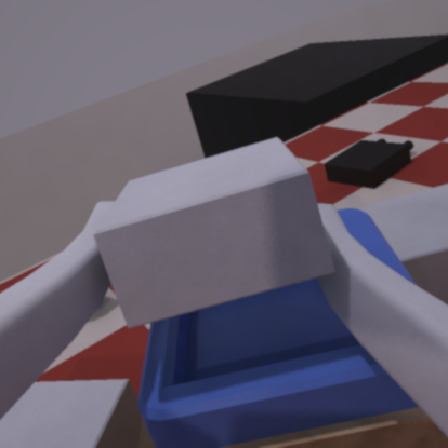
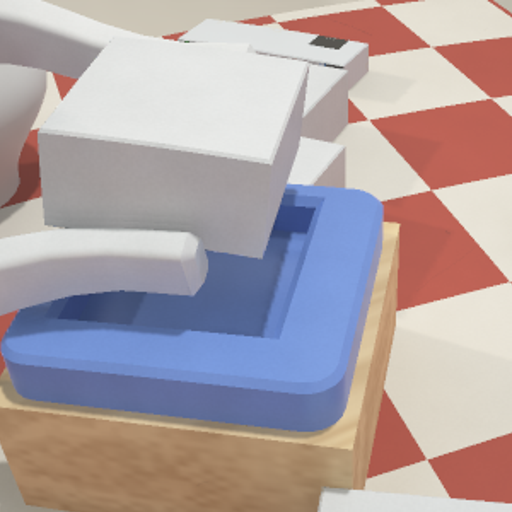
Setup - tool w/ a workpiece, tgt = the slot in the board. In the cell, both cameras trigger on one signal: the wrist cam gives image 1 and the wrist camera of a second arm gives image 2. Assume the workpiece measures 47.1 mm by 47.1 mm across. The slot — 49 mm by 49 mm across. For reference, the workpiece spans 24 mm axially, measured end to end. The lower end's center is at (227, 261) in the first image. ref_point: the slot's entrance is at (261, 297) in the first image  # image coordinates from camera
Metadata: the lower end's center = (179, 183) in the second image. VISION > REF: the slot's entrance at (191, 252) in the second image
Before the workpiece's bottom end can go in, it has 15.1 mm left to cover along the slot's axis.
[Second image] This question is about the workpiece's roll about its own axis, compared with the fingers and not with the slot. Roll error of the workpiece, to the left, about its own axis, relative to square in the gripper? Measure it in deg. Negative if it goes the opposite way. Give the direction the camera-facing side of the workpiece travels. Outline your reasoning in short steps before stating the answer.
Across its lower end, its midline runs from (84, 169) to (279, 199)
Square in the fingers, that would run from (84, 170) to (279, 199)
So it's rolled about 0°
Answer: 0
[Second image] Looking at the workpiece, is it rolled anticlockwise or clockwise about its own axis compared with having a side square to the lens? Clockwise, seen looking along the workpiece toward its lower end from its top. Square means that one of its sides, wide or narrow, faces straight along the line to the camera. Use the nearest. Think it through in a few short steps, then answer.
Across its lower end, its midline runs from (84, 169) to (279, 199)
Square to the camera, that would run from (78, 182) to (280, 185)
So it's rolled about 14° clockwise
Answer: clockwise
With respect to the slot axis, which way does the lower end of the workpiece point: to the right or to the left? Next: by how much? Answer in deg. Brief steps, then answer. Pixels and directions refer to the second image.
Lower end at (179, 183)
20 mm back along its center line: (182, 106)
If it were straight, that would be at (169, 106)
The difference has a component of 13.0 px to the right
At about 4.7 px/mm, that's 13.0 / 4.7 = 2.8 mm
Its top leans asin(2.8 / 20) = 8° that way, so its lower end points to the left
Answer: left, 8°
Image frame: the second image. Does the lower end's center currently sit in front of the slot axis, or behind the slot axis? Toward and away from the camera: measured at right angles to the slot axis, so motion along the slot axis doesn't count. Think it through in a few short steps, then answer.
The second image: lower end at (179, 183), slot at (191, 252)
The first image: lower end at (227, 261), slot at (261, 297)
Let g be the gap along the axis, d the offset away from the second image's camera, and s the offset to the right in the second image
s ≈ -0.5 mm
In the second image it looks 15.9 mm out along the axis: 0.81 g + 0.59 d = 15.9
In the first image it looks -5.9 mm across the axis (right is positive): -0.95 d - 0.3 s = -5.9
Solving: g = 15.0 mm, d = 6.4 mm
Answer: behind
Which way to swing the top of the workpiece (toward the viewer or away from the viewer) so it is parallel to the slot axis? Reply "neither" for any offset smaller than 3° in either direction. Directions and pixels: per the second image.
neither
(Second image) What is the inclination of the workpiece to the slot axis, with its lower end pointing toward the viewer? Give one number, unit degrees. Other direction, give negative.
-2
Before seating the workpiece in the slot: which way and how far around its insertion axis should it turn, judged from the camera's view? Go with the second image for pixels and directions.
clockwise 2°
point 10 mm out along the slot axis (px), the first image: (252, 267)
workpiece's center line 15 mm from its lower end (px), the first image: (210, 208)
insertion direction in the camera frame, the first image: [0.27, 0.90, 0.35]
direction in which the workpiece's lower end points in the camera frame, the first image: [0.29, 0.93, 0.21]
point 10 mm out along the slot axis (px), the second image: (186, 216)
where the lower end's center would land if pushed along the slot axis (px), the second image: (187, 236)
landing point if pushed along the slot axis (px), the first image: (241, 307)
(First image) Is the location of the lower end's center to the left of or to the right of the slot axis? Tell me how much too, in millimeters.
left, 6.0 mm
